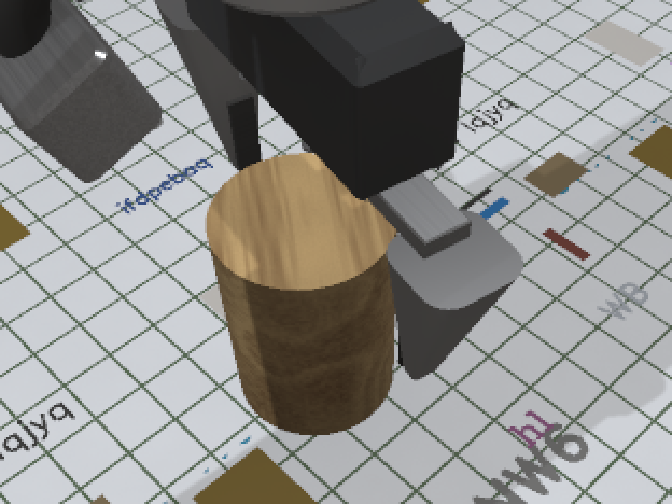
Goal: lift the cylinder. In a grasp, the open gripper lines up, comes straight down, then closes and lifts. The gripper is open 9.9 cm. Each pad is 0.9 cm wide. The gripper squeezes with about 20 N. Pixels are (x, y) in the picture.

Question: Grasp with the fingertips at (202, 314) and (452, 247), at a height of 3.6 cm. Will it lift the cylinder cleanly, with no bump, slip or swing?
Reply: Yes.
